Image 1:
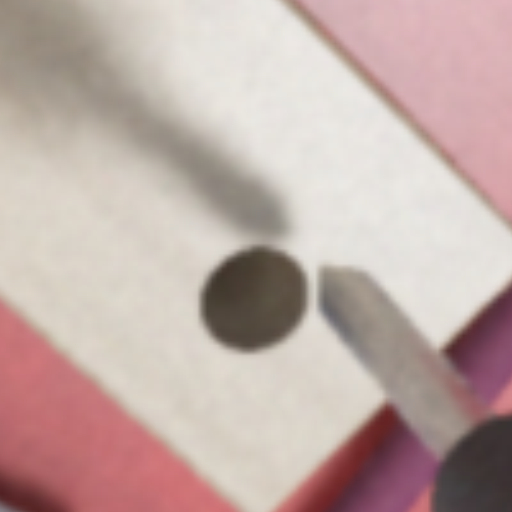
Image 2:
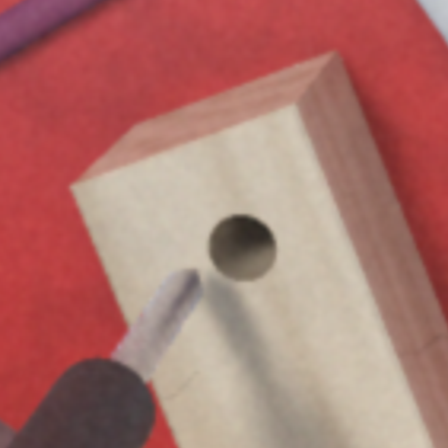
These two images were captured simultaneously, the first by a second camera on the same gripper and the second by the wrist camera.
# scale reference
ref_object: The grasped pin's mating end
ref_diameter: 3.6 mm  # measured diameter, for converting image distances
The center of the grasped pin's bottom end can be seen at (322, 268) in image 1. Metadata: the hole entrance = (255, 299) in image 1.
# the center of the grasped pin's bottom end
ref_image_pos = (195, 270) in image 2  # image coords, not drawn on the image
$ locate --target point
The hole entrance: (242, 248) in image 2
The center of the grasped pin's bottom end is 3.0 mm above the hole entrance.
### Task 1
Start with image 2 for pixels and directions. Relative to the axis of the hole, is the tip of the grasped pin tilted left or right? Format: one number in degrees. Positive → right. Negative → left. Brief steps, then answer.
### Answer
Tip at (195, 270)
30 mm back along its center line: (116, 387)
If it were straight, that would be at (120, 373)
The difference has a component of 3.2 px left
At about 12.49 px/mm, that's 3.2 / 12.49 = 0.3 mm
Its back end leans asin(0.3 / 30) = 1° that way, so its tip points right
Answer: 1
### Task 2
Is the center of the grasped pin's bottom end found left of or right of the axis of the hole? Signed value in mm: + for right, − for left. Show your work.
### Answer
Tip at (195, 270), hole at (242, 248)
Gap along the axis ≈ 3.0 mm
Pushed straight in, it lands at (201, 261)
Its miss has a component of 40.3 px left
Scale that way ≈ 10.81 px/mm
Offset = 40.3 / 10.81 = 3.7 mm
Answer: -3.7
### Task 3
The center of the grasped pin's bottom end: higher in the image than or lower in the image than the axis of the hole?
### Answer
Lower
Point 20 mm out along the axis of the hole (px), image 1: (353, 437)
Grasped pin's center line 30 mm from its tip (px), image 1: (486, 459)
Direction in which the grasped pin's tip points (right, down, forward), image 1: [-0.42, -0.26, 0.87]
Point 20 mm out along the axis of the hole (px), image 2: (199, 310)
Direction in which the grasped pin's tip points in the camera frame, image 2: [0.32, -0.26, 0.91]
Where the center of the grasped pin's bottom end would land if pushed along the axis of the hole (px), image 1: (308, 249)
